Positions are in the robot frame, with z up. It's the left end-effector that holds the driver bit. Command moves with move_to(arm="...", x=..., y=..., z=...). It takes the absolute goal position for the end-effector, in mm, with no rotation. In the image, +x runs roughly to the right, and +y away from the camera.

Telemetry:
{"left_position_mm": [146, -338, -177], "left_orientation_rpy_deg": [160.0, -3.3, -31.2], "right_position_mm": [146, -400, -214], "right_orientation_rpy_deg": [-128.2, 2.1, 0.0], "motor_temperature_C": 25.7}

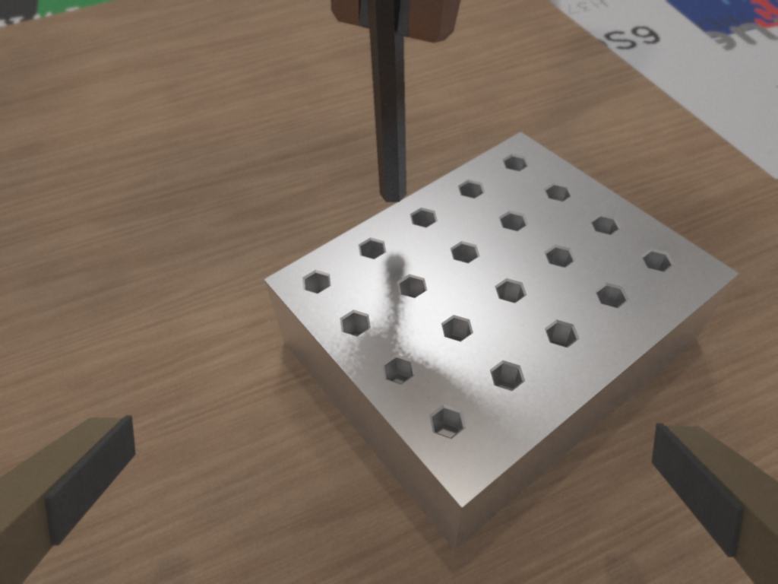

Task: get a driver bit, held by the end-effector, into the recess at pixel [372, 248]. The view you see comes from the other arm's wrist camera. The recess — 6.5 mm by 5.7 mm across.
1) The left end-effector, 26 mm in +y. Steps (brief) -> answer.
Now at [146, -338, -177]
Move by [0, 26, 0]
x: 146 + 0 = 146
y: -338 + 26 = -312
z: -177 + 0 = -177
=> move_to(arm="left", x=146, y=-312, z=-177)

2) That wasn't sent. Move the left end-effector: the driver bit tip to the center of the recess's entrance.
move_to(arm="left", x=140, y=-342, z=-190)

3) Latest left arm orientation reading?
[160.0, -3.3, -31.2]
